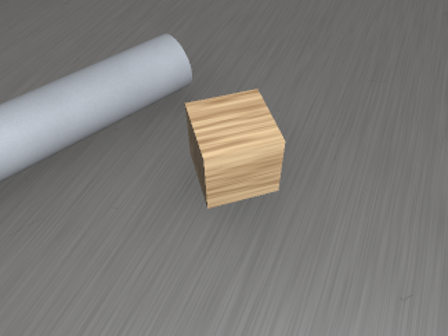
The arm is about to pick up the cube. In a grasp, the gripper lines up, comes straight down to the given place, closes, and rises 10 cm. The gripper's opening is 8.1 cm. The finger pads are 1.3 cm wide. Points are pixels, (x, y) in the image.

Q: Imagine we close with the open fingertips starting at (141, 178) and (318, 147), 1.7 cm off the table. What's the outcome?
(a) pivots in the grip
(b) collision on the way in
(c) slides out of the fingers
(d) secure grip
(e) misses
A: d
